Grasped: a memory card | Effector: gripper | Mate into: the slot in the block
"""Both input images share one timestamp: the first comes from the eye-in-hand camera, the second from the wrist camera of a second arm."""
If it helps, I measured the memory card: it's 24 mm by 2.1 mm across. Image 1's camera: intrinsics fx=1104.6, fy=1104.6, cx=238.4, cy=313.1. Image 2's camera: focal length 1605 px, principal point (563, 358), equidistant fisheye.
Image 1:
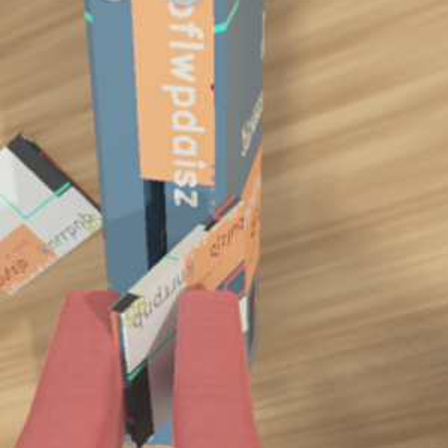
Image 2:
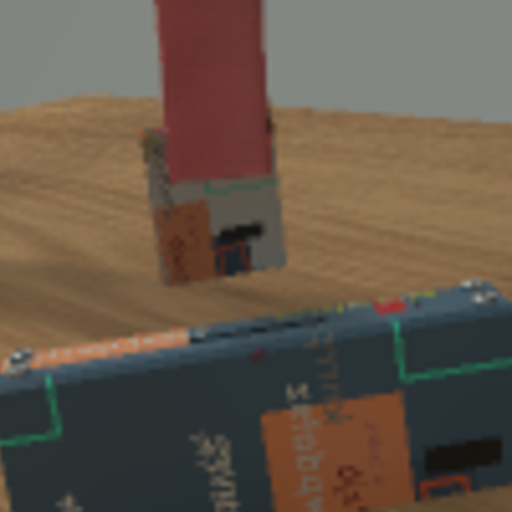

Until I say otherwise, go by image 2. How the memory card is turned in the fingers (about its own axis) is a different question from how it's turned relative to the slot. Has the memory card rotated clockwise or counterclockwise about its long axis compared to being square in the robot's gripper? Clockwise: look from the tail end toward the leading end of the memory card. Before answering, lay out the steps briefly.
Across its leading end, its midline runs from (162, 285) to (286, 264)
Square in the fingers, that would run from (162, 284) to (286, 265)
So it's rolled about 2° counterclockwise
Final answer: counterclockwise
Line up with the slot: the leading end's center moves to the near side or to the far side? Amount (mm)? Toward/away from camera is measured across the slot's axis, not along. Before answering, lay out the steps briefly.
Image 2: leading end at (224, 274), slot at (257, 330)
Image 1: leading end at (239, 264), slot at (157, 247)
Let g be the gap along the axis, d the offset away from image 2's camera, and s the offset to the right in image 2
s ≈ -4.7 mm
In image 2 it looks 11.3 mm out along the axis: 0.97 g + 0.25 d = 11.3
In image 1 it looks 12.6 mm across the axis (right is positive): 0.94 d + 0.34 s = 12.6
Solving: g = 7.8 mm, d = 15.1 mm
Final answer: near side, 15.1 mm
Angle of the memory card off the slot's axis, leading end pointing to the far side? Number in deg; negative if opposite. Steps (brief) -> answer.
If it were straight, the memory card would be seen about 78° from end-on
It's seen about 60° from end-on
Its tail end leans 78 - 60 = 18° to the near side, so its leading end points to the far side
Final answer: 18
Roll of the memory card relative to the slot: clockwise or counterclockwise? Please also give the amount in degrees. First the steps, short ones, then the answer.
Across its leading end, its midline runs from (162, 285) to (286, 264)
Matched to the slot, that would run from (162, 284) to (286, 265)
So it's rolled about 2° counterclockwise
Final answer: counterclockwise, 2 degrees
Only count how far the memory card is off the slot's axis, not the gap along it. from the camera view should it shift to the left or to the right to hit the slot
to the right
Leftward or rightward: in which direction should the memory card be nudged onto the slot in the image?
Rightward
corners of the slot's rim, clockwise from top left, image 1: (142, 178), (164, 180), (169, 310), (149, 307)
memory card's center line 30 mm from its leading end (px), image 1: (132, 375)
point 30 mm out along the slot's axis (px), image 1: (104, 363)
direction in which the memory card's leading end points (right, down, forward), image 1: [0.48, -0.53, 0.70]
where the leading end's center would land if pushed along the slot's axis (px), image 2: (230, 314)
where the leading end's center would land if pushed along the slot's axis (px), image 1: (249, 236)
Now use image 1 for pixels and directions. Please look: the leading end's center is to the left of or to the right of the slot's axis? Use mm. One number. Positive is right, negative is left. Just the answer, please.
13.2
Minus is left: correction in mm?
-13.2 mm
